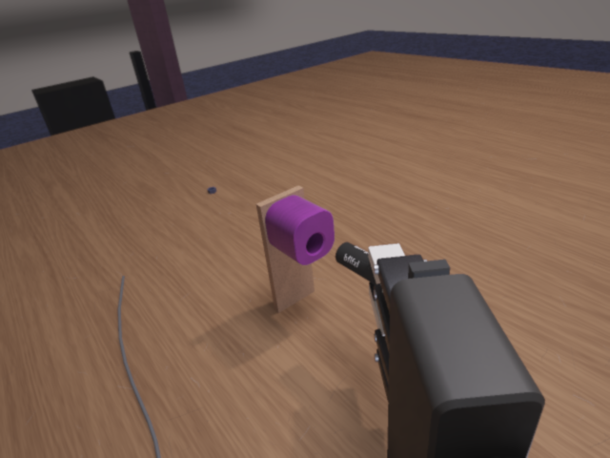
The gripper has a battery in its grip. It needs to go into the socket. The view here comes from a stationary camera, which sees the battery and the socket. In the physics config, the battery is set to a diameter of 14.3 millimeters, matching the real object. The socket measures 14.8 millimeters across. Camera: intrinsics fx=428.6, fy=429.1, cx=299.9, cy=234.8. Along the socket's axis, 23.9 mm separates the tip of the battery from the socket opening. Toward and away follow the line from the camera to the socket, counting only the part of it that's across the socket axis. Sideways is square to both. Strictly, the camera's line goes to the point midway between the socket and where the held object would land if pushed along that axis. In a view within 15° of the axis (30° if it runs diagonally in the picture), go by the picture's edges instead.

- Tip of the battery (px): (343, 252)
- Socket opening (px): (315, 243)
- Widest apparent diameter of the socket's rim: 23 px
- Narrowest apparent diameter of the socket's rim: 15 px
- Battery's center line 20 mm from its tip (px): (366, 265)
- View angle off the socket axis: 48 degrees
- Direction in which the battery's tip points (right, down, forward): [-0.61, -0.36, 0.71]
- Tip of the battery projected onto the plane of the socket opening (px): (318, 238)
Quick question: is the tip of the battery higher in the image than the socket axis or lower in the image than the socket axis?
Higher
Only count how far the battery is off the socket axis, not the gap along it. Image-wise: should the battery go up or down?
Down
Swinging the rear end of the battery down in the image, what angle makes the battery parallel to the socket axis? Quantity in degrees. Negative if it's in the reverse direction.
0
